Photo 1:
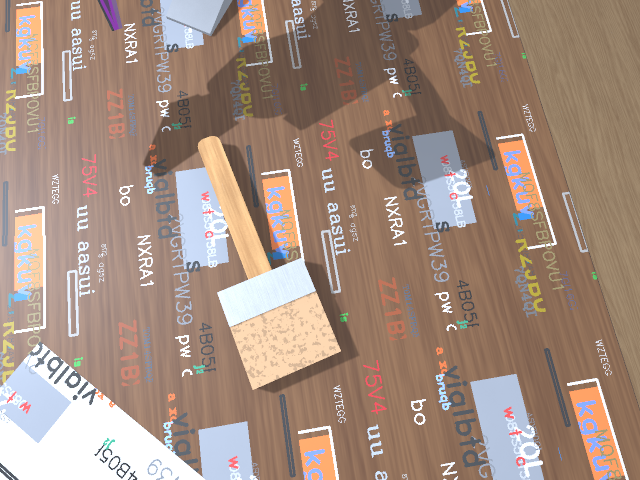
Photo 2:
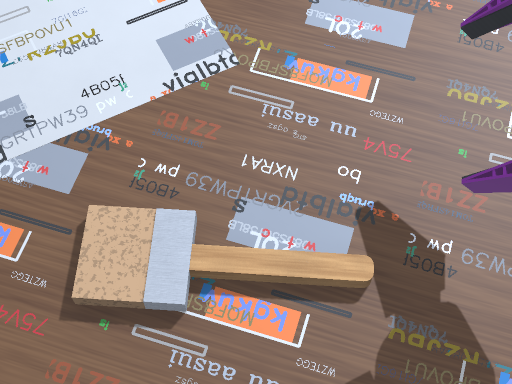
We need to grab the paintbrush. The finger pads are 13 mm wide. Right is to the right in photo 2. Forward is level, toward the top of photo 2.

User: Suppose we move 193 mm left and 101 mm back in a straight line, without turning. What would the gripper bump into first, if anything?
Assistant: Nothing
